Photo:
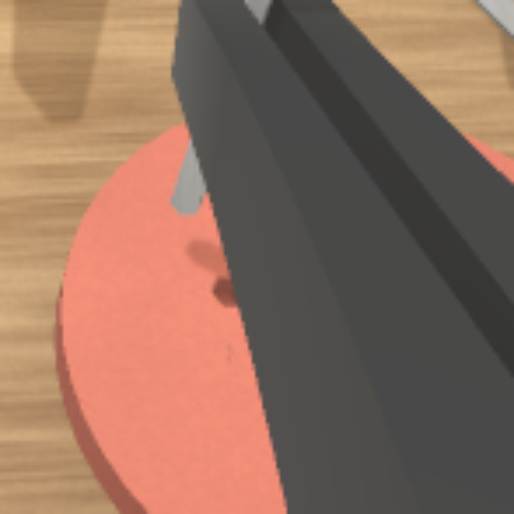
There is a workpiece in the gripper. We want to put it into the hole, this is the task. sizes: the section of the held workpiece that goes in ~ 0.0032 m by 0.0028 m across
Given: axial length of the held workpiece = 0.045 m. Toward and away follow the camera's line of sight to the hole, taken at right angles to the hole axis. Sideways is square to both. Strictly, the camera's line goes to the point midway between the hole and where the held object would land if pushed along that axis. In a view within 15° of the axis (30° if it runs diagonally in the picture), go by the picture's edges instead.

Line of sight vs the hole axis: 34°

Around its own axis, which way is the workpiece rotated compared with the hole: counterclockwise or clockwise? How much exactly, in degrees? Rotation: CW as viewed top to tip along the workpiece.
Can't tell exactly from this view: somewhere between 31° clockwise and 1° counterclockwise. A closer look or another angle would help.
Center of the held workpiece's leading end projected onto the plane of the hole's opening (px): (173,237)
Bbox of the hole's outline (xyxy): [213, 276, 249, 305]
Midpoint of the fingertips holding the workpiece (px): (231,15)

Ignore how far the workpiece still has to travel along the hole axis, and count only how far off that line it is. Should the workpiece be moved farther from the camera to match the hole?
No

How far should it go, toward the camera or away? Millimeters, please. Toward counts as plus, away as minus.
+3.4 mm
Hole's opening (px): (231,290)
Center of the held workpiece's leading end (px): (185,204)

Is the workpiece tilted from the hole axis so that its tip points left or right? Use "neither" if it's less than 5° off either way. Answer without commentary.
neither
